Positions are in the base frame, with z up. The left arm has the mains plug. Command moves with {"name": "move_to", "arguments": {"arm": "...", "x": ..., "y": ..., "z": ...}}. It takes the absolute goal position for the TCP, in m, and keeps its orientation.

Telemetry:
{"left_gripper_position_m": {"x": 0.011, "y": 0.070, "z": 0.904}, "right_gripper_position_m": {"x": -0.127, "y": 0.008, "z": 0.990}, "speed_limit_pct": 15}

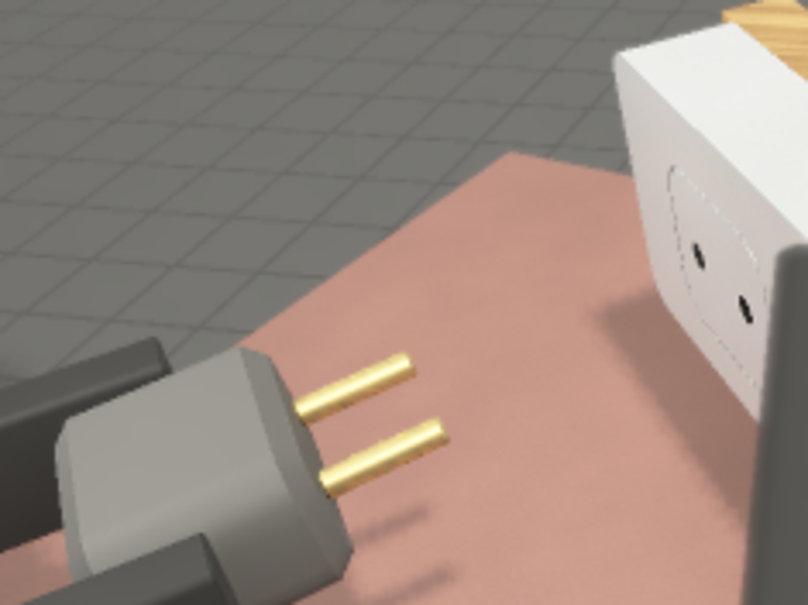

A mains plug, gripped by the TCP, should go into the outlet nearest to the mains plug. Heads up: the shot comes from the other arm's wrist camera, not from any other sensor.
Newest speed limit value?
15%
